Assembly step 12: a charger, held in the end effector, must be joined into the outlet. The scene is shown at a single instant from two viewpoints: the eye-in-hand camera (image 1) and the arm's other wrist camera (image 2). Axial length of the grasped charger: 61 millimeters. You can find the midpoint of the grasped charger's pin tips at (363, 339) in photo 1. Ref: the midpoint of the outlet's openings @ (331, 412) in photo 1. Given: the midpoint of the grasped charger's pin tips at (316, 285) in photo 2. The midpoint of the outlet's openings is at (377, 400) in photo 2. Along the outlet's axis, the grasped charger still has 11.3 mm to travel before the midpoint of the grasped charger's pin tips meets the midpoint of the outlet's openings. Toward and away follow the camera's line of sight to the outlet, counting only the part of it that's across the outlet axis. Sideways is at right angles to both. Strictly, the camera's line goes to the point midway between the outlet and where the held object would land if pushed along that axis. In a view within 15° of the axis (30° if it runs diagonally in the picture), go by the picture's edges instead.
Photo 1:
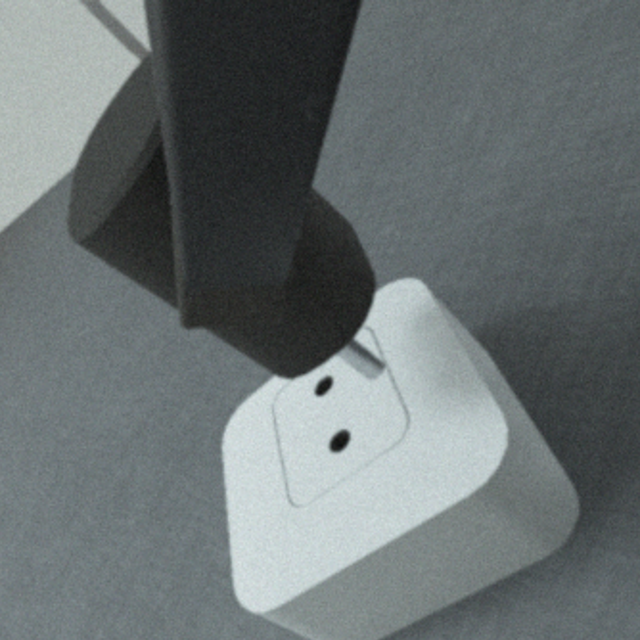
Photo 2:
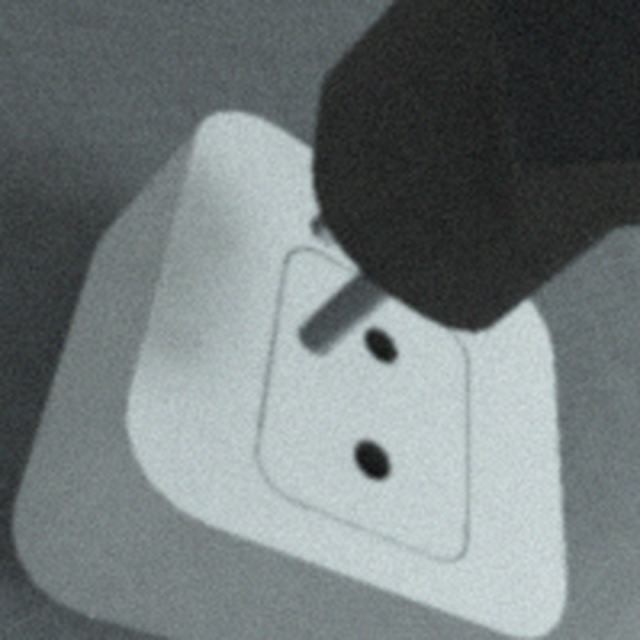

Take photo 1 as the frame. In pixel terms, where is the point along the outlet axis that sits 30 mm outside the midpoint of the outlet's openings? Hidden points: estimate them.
(236, 338)
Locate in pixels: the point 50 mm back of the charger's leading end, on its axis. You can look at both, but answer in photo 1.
(170, 183)
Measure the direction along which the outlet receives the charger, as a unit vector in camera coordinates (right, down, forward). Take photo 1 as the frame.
[0.72, 0.47, 0.51]
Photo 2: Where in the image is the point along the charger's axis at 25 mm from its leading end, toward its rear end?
(462, 149)
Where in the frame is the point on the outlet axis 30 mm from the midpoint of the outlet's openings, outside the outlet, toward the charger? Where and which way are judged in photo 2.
(537, 282)
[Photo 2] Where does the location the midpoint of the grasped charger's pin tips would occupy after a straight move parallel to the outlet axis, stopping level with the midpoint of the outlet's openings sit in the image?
(262, 332)
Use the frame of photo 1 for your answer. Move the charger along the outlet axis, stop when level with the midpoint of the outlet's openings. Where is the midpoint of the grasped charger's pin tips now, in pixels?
(396, 369)
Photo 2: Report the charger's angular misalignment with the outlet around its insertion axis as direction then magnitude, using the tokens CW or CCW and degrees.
CW 2
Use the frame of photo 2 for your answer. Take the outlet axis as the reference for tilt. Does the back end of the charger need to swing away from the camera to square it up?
No
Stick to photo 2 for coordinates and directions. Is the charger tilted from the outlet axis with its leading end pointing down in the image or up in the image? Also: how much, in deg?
down, 2°
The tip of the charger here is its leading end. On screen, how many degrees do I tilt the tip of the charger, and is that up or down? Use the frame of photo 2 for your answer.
2°, up
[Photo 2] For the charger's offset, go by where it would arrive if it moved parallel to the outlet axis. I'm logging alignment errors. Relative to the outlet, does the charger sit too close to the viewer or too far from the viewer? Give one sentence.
It sits too close to the viewer.
